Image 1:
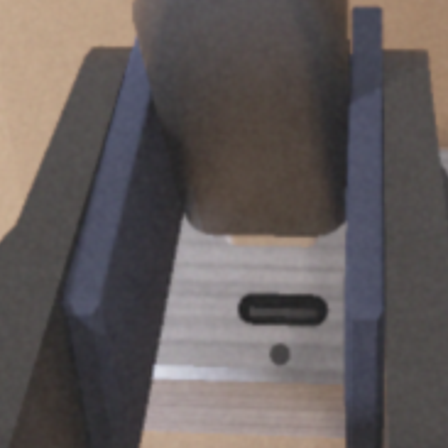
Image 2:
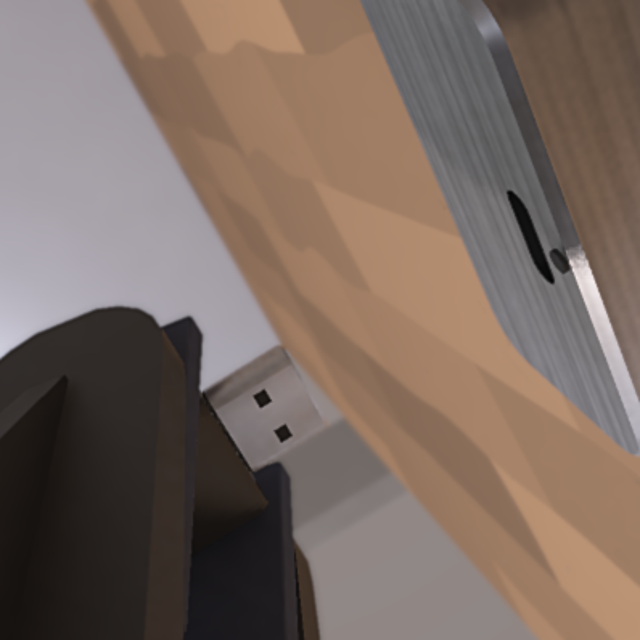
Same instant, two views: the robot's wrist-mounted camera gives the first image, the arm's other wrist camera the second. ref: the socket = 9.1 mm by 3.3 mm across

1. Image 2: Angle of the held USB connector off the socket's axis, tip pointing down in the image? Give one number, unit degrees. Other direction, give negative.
-1

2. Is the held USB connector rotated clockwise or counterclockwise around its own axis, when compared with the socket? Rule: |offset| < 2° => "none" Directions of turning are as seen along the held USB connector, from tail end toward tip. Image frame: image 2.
none

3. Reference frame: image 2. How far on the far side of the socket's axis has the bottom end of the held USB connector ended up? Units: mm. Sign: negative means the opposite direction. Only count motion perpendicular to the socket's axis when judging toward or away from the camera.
-1

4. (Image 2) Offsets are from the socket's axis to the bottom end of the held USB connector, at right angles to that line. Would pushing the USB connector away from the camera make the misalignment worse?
No
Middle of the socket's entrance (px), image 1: [282, 309]
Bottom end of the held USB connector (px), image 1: [273, 233]
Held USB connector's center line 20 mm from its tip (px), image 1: [256, 112]
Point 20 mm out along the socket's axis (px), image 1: [275, 220]
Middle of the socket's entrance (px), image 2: [530, 237]
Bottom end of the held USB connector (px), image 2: [305, 384]
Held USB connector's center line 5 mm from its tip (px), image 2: [248, 419]
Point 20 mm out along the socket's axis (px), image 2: [309, 368]
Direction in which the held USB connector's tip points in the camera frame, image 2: [0.85, -0.52, 0.04]
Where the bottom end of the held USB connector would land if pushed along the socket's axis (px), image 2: [541, 245]
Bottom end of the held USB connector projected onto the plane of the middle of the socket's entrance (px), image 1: [281, 325]
